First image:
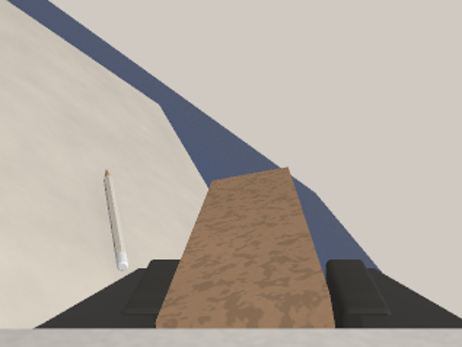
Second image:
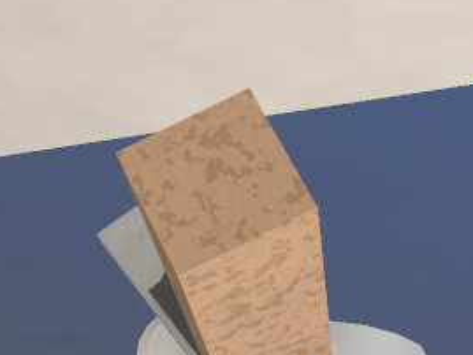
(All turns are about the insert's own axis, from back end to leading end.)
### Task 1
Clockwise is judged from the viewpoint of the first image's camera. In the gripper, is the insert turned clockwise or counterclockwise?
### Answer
counterclockwise
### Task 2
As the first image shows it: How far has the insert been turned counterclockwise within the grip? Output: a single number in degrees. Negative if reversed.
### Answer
10
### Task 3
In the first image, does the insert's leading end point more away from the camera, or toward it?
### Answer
away
